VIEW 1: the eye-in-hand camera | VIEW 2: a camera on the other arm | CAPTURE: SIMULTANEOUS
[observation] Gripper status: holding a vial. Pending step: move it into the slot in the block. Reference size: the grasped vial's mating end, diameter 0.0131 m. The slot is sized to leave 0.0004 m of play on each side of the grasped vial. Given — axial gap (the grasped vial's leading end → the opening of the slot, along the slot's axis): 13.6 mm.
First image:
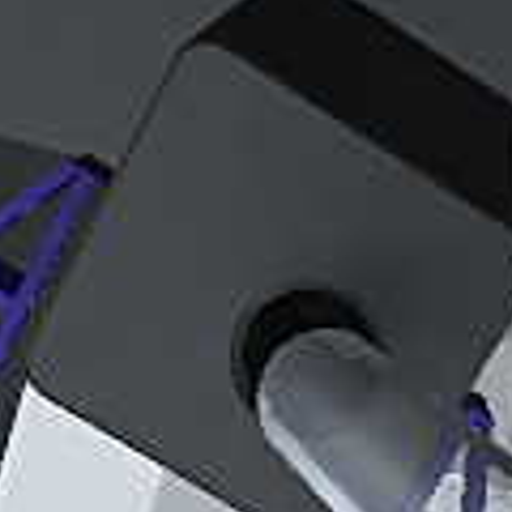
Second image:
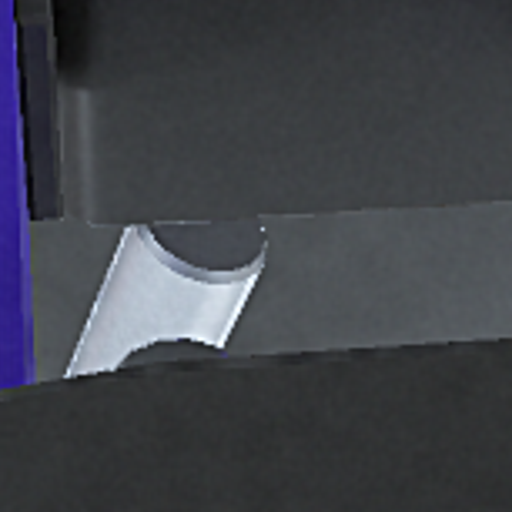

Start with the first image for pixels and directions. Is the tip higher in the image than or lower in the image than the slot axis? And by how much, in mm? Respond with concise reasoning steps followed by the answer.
Tip at (322, 396), slot at (308, 361)
Gap along the axis ≈ 13.6 mm
Pushed straight in, it lands at (333, 360)
Its miss has a component of 1.0 px toward the top of the picture
Scale that way ≈ 9.93 px/mm
Offset = 1.0 / 9.93 = 0.1 mm
Final answer: higher, 0.1 mm
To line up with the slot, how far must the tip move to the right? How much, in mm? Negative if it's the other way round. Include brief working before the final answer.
Tip at (322, 396), slot at (308, 361)
Gap along the axis ≈ 13.6 mm
Pushed straight in, it lands at (333, 360)
Its miss has a component of 25.0 px to the right
Scale that way ≈ 9.92 px/mm
Offset = 25.0 / 9.92 = 2.5 mm
Final answer: -2.5
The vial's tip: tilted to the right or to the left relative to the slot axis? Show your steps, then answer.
Tip at (322, 396)
30 mm back along its center line: (419, 485)
If it were straight, that would be at (292, 493)
The difference has a component of 125.8 px to the right
At about 12.22 px/mm, that's 125.8 / 12.22 = 10.3 mm
Its back end leans asin(10.3 / 30) = 20° that way, so its tip points to the left
Final answer: left
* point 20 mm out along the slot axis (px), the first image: (289, 415)
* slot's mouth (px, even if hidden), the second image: (229, 105)
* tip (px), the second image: (204, 222)
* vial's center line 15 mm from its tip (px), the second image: (157, 325)
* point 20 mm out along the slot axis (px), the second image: (228, 285)
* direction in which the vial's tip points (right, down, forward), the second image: [0.27, -0.76, -0.59]
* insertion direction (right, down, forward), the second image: [-0.03, -0.88, -0.47]
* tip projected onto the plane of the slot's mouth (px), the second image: (204, 98)
